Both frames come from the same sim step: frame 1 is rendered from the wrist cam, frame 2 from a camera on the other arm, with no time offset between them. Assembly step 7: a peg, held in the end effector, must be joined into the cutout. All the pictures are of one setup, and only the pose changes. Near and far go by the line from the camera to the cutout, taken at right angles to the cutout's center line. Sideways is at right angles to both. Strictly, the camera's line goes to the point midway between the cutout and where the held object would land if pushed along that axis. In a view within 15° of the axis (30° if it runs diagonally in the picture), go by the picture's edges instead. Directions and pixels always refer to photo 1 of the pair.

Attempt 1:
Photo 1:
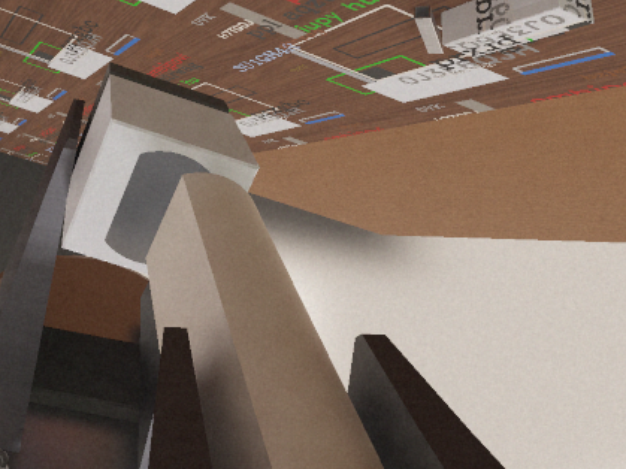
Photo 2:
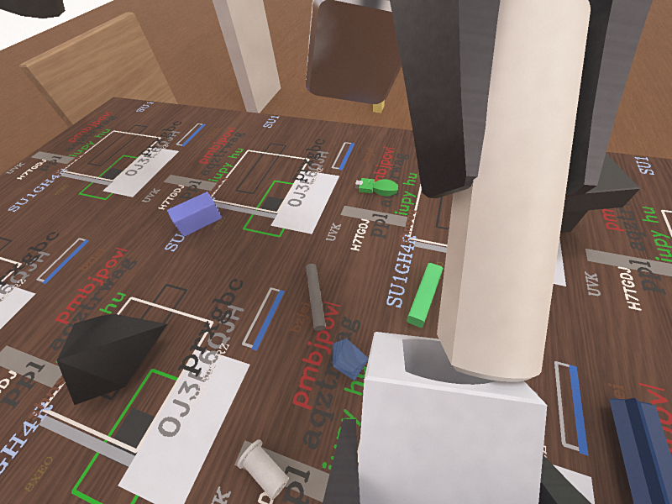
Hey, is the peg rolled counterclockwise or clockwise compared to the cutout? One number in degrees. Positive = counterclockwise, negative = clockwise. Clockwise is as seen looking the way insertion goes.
0

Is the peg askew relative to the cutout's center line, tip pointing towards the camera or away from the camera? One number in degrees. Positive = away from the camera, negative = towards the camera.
-2

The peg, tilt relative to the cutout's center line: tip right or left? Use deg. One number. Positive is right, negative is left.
-1

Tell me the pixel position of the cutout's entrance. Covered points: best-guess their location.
(158, 209)

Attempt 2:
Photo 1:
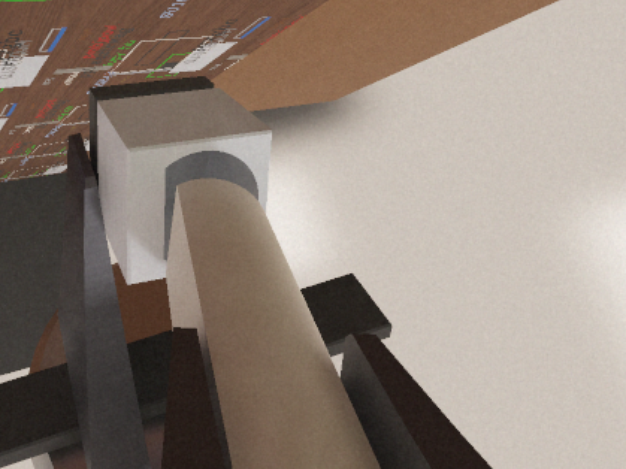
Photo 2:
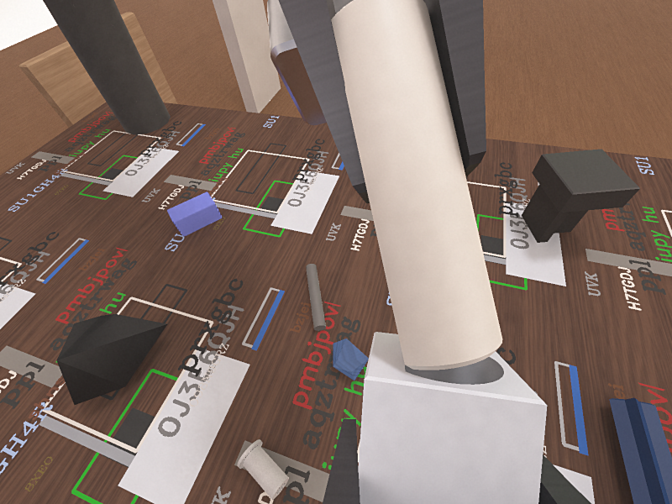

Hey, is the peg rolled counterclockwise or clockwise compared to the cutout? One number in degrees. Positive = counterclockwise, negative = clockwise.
-5

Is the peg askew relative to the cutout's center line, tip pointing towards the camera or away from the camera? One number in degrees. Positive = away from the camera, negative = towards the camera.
9

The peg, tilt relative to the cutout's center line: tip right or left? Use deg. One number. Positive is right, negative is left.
13

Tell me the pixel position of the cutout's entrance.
(200, 209)

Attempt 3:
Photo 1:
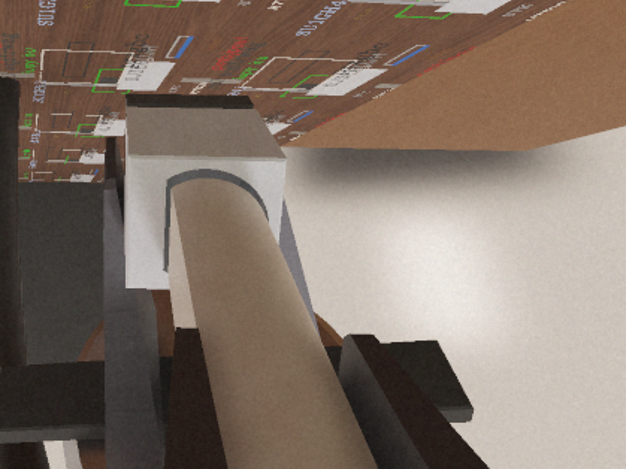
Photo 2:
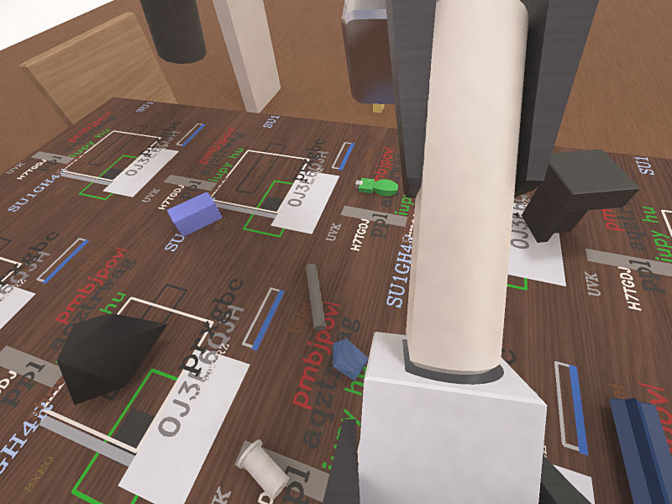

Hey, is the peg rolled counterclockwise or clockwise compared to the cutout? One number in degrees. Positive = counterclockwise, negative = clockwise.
0

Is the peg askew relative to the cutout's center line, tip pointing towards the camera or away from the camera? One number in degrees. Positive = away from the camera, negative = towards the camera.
0

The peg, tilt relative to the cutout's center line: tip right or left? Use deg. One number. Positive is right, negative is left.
0

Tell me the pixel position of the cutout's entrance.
(203, 227)
